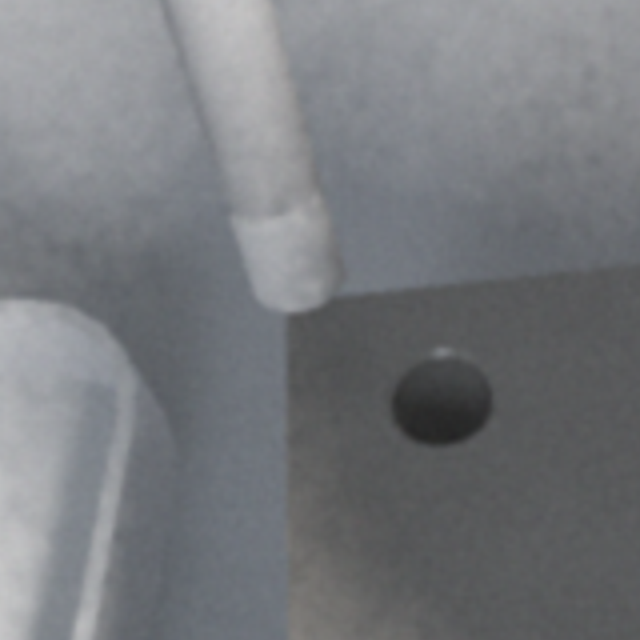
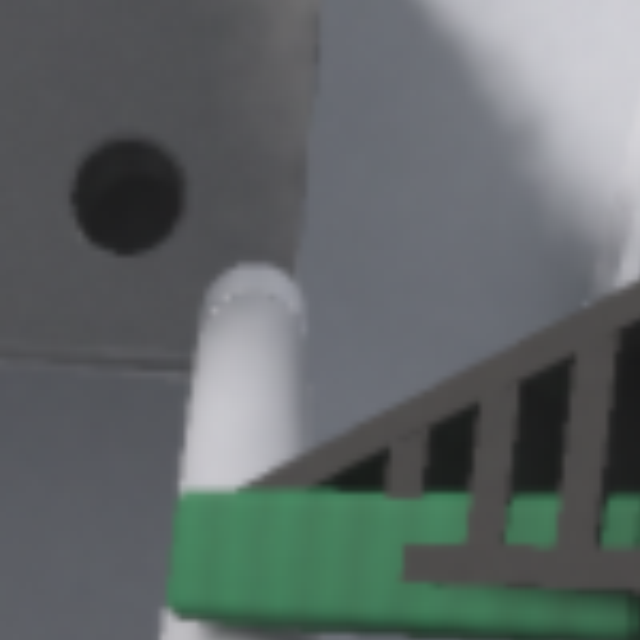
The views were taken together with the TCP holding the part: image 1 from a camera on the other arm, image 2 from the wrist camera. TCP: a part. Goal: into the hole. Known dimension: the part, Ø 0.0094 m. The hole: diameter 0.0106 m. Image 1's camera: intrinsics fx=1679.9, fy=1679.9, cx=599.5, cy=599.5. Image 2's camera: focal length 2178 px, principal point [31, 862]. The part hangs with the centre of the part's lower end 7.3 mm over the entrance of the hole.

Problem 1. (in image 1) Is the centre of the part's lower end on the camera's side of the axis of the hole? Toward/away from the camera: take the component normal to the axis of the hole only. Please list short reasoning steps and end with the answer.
Bottom at [302, 288], hole at [441, 397]
Gap along the axis ≈ 7.3 mm
Pushed straight in, it lands at [318, 326]
Its miss has a component of 107.7 px away from the camera
Scale that way ≈ 8.15 px/mm
Offset = 107.7 / 8.15 = 13.2 mm
Answer: no

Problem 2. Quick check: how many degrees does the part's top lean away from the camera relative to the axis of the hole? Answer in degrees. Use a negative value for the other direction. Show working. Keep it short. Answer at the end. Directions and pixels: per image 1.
If it were straight, the part would be seen about 36° from end-on
It's seen about 52° from end-on
Its top leans 52 - 36 = 16° away from the camera, so its bottom points towards the camera
Answer: 16
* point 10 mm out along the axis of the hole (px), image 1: [425, 346]
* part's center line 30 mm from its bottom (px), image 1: [223, 25]
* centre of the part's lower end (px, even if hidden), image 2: [253, 313]
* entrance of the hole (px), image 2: [126, 197]
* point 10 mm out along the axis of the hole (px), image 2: [121, 185]
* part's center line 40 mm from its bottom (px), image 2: [248, 440]
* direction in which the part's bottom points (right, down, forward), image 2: [0.10, -0.46, 0.88]
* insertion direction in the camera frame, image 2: [0.09, -0.19, 0.98]
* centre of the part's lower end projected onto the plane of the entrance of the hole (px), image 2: [252, 318]
